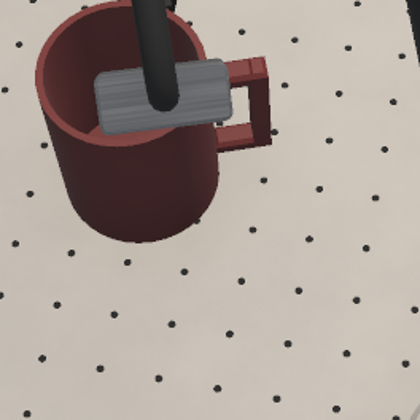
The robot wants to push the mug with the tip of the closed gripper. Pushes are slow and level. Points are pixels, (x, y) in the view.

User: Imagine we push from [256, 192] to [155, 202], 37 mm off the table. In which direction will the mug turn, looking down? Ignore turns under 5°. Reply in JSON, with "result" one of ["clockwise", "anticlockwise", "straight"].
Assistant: {"result": "clockwise"}
